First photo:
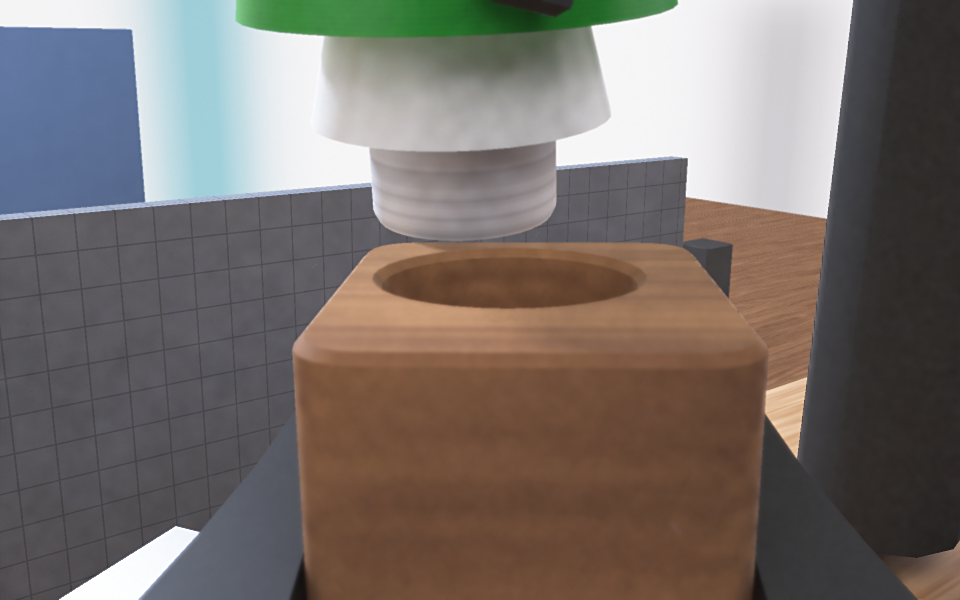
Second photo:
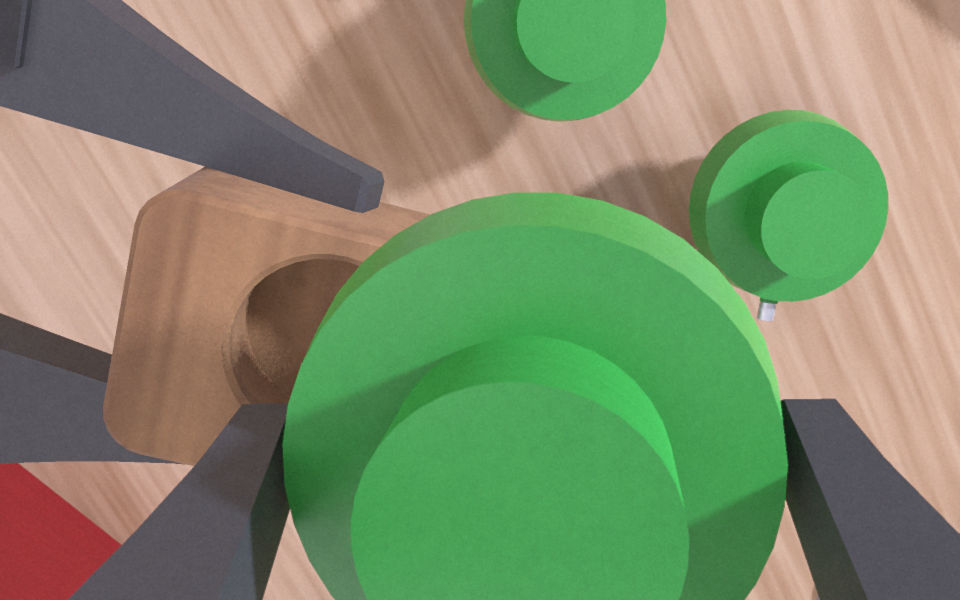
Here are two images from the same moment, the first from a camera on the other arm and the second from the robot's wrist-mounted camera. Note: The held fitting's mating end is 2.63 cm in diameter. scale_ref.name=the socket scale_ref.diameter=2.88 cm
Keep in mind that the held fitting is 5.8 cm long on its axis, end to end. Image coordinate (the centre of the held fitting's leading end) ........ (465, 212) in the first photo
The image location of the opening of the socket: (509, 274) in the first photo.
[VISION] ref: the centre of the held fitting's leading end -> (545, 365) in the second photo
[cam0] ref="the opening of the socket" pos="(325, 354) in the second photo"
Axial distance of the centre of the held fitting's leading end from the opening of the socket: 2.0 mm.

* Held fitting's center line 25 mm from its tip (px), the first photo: (458, 34)
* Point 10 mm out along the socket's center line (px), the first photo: (509, 186)
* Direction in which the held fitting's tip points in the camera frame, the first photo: [0.03, 0.92, 0.39]
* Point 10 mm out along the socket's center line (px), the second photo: (316, 377)
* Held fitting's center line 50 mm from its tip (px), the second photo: (522, 507)
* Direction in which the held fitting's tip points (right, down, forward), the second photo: [0.11, -0.22, 0.97]
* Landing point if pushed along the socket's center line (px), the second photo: (544, 360)
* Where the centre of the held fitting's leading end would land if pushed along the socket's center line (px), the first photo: (465, 225)

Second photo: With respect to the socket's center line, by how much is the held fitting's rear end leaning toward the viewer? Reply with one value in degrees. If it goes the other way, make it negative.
3

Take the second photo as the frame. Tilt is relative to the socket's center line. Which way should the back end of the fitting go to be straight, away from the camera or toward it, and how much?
Away from the camera, 3 degrees.

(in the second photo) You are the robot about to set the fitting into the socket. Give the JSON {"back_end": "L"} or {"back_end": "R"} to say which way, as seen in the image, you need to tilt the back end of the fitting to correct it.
{"back_end": "R"}

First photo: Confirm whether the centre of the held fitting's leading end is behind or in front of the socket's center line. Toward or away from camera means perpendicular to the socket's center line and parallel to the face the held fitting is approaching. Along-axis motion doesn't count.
Behind

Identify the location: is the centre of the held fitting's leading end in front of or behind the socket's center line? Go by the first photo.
Behind
